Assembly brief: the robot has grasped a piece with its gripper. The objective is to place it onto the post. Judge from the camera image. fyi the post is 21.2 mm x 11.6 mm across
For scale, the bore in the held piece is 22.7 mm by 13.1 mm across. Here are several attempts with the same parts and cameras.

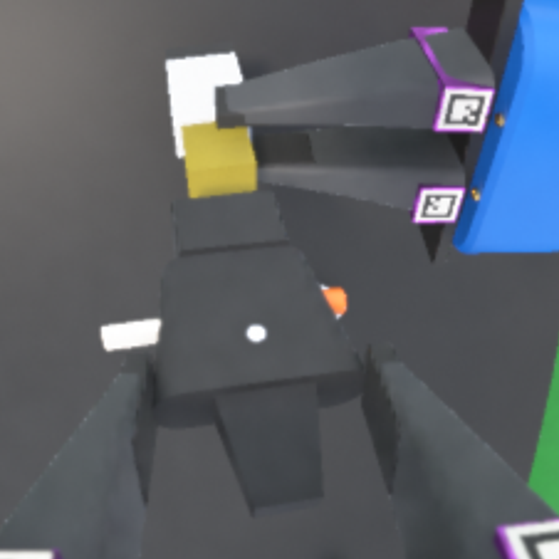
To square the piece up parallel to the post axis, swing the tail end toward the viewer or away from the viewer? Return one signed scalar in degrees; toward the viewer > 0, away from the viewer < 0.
3
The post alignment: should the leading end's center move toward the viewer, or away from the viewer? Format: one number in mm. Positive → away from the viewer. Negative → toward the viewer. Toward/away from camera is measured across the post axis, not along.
6.2
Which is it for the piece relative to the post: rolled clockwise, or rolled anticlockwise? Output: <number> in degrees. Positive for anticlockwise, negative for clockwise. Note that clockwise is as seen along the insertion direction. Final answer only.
-5
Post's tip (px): (222, 181)
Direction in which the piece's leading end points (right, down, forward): [-0.20, -0.88, 0.42]
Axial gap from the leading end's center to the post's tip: 22.2 mm

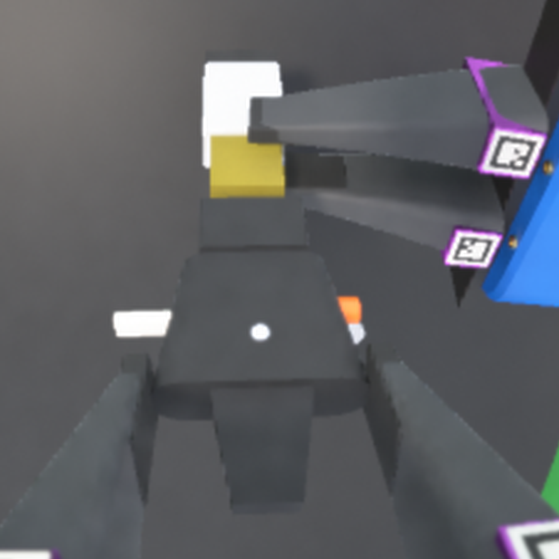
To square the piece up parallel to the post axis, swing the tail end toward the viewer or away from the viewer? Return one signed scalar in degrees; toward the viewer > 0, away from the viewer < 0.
0
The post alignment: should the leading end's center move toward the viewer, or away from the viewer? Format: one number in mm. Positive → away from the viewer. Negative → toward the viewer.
0.1
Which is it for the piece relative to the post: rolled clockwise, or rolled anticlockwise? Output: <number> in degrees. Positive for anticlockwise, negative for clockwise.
0
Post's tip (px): (247, 199)
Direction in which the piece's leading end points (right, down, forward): [-0.05, -0.88, 0.47]
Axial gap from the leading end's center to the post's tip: 8.5 mm

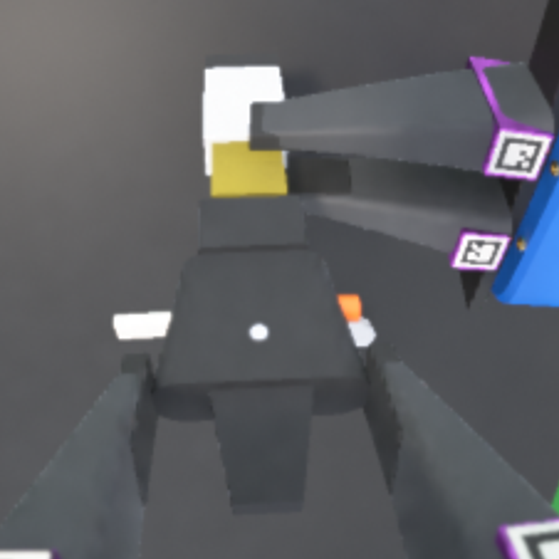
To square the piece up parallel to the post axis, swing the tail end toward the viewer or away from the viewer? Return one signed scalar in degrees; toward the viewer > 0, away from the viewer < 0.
0
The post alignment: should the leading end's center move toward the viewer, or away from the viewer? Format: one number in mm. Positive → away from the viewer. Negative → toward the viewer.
0.0
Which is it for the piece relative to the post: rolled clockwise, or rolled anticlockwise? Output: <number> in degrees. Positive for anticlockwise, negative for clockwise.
0
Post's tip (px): (249, 208)
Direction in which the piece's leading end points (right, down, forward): [-0.05, -0.88, 0.47]
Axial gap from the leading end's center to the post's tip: 4.9 mm

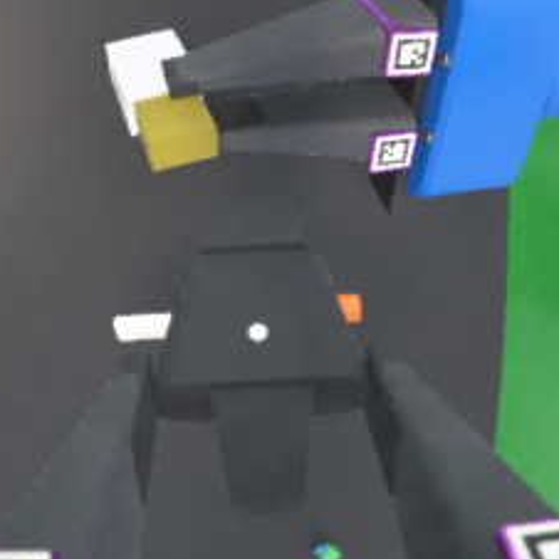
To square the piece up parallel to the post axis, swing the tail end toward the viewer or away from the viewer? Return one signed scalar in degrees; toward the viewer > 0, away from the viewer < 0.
-5
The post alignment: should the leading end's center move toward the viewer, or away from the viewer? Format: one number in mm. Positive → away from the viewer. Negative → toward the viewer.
-6.8
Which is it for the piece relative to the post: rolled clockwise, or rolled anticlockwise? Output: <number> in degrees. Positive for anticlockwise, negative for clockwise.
1
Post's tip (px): (184, 149)
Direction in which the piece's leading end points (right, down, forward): [-0.05, -0.88, 0.47]
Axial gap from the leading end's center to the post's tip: 32.5 mm

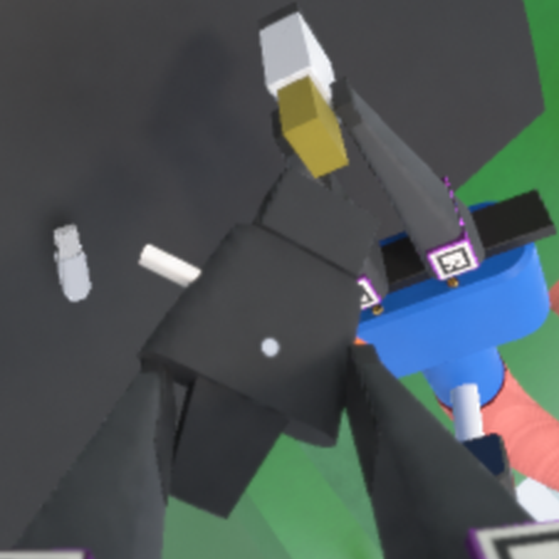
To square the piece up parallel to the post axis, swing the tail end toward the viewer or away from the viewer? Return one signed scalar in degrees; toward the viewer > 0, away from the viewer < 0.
7
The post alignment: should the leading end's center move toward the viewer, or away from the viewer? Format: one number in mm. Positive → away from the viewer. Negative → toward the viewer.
4.4
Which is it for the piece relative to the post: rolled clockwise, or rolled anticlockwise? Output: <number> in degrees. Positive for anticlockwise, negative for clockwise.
39
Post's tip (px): (316, 148)
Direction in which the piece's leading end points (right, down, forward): [0.37, -0.89, 0.25]
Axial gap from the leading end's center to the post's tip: 30.2 mm

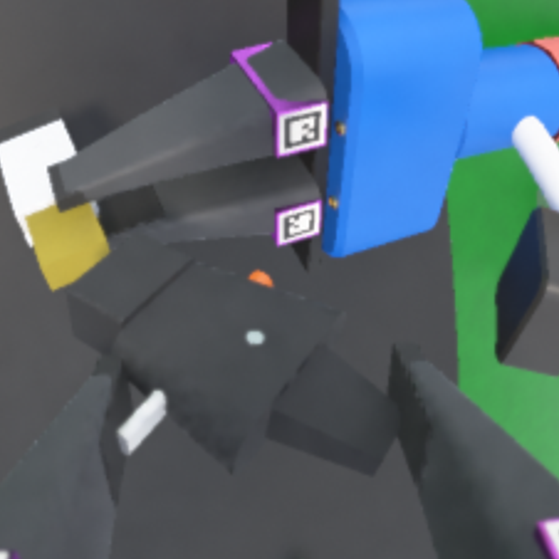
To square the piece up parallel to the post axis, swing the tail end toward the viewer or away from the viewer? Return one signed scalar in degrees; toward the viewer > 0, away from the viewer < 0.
2
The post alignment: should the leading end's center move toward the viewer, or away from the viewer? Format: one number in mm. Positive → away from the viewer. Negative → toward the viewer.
14.6
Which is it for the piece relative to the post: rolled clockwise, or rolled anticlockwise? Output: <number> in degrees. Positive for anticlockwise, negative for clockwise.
-12
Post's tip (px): (78, 265)
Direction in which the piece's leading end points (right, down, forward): [-0.84, -0.49, 0.23]
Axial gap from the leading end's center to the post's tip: 23.2 mm

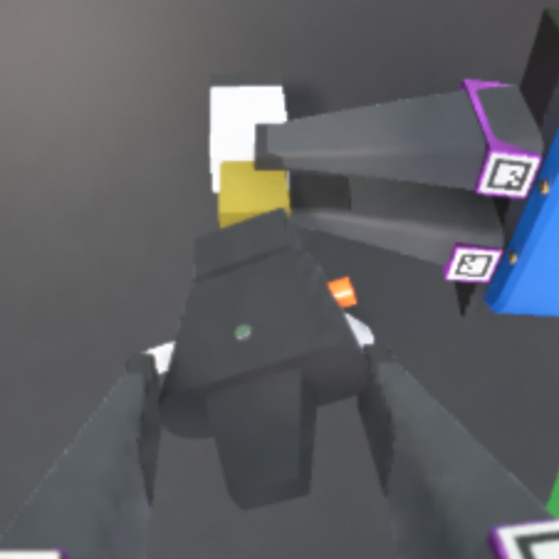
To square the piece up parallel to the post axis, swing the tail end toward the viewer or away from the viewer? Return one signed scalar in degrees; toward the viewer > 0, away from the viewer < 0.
-11
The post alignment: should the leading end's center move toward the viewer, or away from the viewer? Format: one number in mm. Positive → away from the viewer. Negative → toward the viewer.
0.9
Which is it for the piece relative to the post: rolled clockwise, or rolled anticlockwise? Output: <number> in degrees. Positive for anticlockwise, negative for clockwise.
21
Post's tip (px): (254, 225)
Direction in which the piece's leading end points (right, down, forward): [-0.06, -0.77, 0.63]
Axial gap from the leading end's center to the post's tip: 9.0 mm

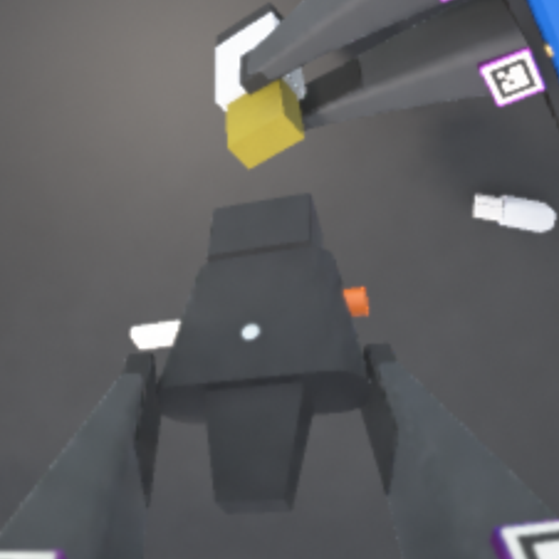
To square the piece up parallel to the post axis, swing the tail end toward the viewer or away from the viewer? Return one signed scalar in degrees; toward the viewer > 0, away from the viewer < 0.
-2
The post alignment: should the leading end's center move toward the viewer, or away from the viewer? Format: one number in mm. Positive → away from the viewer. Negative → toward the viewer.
-6.0
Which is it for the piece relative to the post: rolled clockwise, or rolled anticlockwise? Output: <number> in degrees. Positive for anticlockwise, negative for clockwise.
-21
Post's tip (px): (265, 142)
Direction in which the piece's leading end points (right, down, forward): [0.05, -0.87, 0.49]
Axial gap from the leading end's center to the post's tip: 30.0 mm
